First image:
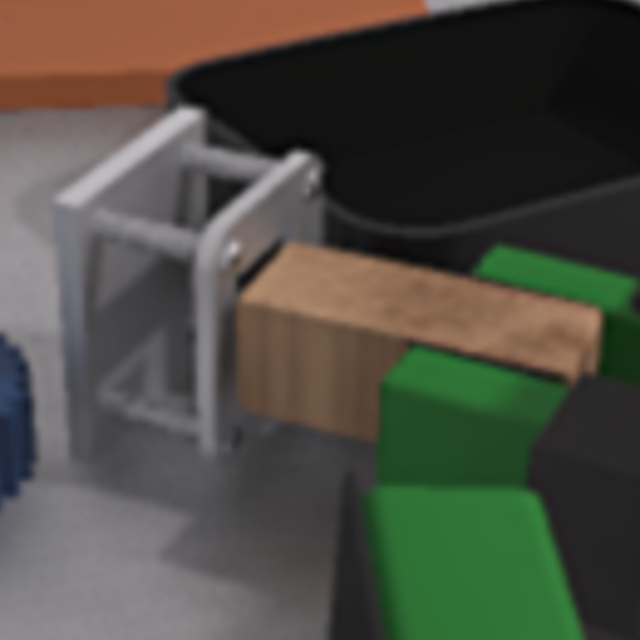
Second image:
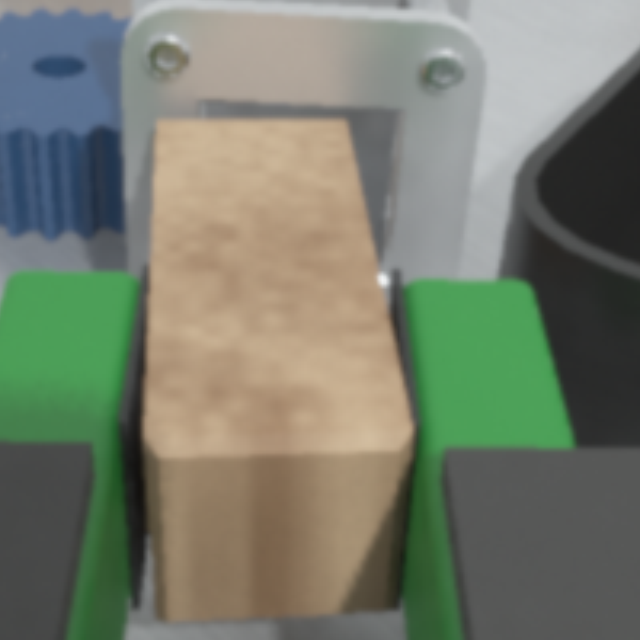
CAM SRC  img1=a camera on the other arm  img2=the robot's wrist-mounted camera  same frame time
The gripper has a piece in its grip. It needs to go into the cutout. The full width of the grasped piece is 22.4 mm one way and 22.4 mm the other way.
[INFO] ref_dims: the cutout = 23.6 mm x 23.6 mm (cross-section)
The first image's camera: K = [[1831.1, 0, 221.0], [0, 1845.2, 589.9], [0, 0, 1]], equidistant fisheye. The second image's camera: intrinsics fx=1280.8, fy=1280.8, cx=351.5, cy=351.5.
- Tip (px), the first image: (259, 323)
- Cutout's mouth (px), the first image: (270, 308)
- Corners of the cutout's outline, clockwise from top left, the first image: (239, 278), (299, 224), (298, 335), (240, 394)
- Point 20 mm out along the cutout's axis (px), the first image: (370, 334)
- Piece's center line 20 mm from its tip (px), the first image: (364, 346)
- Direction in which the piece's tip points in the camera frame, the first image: [-0.91, -0.25, 0.33]
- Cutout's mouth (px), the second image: (297, 195)
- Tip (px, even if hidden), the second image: (251, 197)
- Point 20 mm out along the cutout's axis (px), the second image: (298, 284)
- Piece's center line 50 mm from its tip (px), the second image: (272, 466)
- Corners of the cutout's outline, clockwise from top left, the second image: (203, 104), (399, 114), (382, 278), (202, 270)
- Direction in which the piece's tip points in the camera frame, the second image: [-0.10, -0.60, 0.79]
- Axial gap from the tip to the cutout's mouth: 1 mm
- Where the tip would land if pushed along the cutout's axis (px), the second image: (251, 193)
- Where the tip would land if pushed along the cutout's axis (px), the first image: (255, 322)
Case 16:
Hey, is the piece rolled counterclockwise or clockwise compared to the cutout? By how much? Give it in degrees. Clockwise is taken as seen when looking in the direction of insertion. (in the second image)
Counterclockwise, 1 degree
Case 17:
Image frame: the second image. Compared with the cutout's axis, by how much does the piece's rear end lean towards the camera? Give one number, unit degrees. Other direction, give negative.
0
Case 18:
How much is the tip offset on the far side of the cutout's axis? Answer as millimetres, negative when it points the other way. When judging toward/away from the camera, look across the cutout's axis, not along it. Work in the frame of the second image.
0
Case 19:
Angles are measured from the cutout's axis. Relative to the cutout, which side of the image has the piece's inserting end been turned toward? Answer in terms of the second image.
Left
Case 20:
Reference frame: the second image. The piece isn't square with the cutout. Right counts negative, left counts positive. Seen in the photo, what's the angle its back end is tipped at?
-4°
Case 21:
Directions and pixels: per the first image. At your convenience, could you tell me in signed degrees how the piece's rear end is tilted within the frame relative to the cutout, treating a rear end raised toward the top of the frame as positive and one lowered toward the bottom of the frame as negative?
+2°
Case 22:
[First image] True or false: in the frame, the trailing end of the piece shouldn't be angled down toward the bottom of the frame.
False
